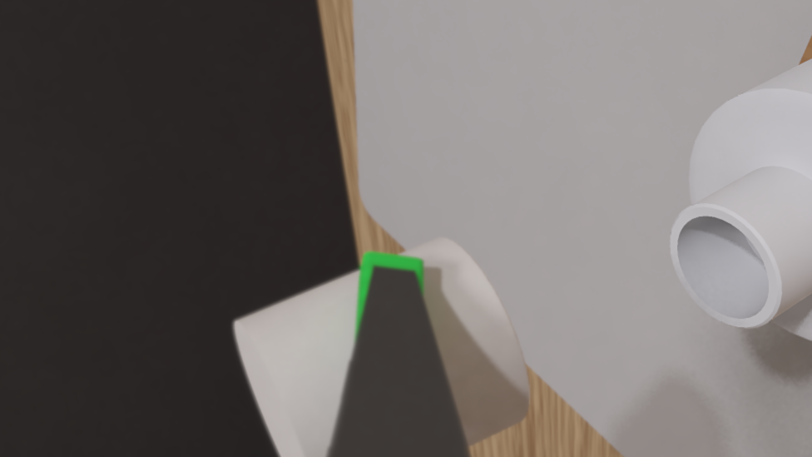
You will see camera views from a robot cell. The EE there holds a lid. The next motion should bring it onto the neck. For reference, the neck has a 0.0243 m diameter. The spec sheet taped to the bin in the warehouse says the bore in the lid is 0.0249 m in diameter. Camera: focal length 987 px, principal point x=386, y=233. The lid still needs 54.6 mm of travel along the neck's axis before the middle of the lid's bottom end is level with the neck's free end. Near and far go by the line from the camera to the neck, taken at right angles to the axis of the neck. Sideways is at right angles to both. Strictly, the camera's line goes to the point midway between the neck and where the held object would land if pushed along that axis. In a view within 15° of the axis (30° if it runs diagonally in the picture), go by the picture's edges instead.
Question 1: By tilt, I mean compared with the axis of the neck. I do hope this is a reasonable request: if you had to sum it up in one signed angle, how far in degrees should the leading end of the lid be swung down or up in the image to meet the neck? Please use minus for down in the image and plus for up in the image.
+5°

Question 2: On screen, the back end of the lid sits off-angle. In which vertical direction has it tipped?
Up

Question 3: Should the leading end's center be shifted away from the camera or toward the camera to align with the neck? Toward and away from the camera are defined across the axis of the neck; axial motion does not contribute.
away

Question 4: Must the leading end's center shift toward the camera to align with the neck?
no

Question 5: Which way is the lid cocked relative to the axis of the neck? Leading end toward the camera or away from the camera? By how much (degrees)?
toward, 8 degrees

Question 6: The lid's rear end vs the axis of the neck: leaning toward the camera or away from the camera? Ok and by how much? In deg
away, 8 degrees

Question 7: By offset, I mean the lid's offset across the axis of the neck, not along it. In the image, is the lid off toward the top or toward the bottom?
Top

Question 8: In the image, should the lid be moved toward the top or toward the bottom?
Bottom

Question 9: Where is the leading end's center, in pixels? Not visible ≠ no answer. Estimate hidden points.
x=476, y=329

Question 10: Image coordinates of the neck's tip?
x=721, y=267

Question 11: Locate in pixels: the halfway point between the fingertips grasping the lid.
x=371, y=348

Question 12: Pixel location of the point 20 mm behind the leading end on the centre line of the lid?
x=351, y=385

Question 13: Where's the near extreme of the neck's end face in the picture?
x=762, y=245

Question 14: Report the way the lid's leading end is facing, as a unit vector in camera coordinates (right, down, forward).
[0.89, -0.36, 0.28]

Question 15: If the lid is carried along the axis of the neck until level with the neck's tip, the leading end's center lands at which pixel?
x=730, y=187

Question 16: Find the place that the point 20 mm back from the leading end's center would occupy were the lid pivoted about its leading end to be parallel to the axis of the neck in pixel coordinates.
x=361, y=393
